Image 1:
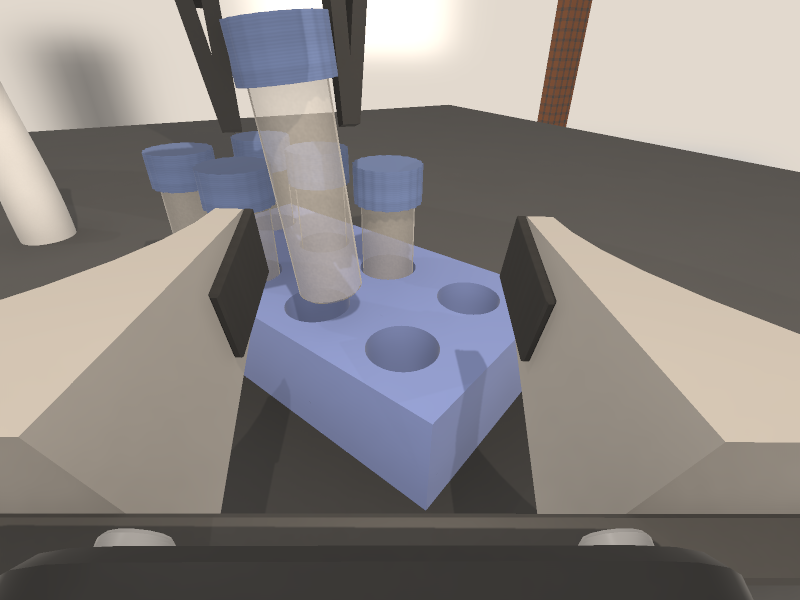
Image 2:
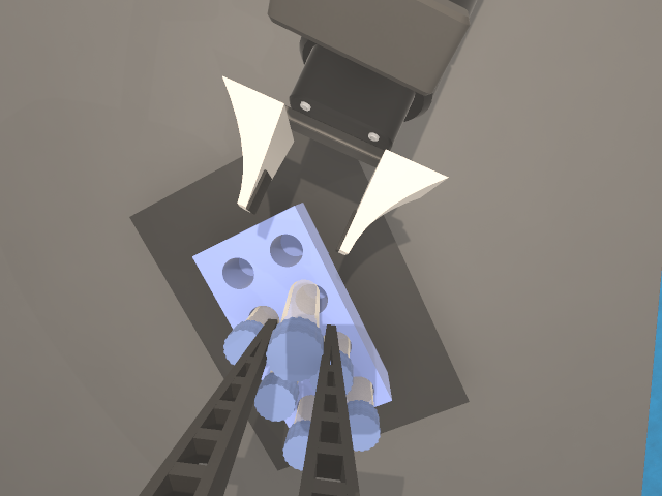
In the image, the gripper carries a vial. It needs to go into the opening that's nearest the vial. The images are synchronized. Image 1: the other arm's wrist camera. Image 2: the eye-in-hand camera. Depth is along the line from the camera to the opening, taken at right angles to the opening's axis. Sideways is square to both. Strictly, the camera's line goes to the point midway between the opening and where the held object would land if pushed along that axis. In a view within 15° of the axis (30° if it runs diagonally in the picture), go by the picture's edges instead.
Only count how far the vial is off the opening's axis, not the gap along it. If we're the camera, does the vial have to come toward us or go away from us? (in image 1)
away from us

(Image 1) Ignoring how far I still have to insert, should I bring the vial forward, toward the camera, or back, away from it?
I should bring it back.

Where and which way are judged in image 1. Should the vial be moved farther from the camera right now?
Yes

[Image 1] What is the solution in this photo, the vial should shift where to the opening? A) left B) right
A

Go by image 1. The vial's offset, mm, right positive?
5 mm

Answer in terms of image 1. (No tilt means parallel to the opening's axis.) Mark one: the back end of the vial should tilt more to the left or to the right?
right

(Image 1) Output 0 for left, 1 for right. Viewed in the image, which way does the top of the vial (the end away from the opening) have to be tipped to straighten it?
1
